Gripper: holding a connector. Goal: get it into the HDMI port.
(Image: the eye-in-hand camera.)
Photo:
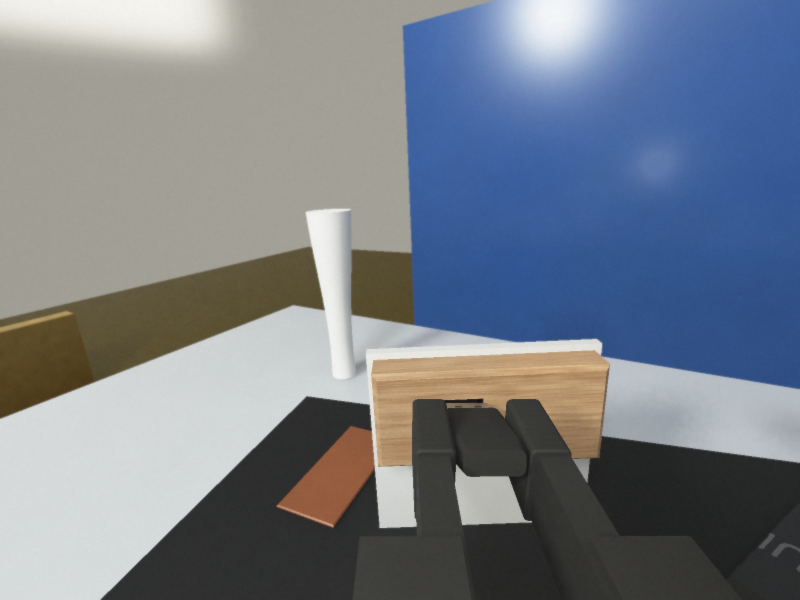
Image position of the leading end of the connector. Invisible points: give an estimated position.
(465, 409)

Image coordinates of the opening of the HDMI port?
(461, 406)

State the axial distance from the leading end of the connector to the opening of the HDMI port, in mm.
1.8

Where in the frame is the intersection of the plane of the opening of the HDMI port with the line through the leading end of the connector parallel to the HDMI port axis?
(465, 406)

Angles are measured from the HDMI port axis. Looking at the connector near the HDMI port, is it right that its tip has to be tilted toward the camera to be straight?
Yes

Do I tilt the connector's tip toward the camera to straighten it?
Yes.

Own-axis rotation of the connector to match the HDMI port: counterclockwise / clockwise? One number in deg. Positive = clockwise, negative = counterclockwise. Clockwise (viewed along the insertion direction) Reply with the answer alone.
-3

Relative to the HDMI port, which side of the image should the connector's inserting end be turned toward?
Right

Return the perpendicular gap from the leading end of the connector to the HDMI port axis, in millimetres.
1.3
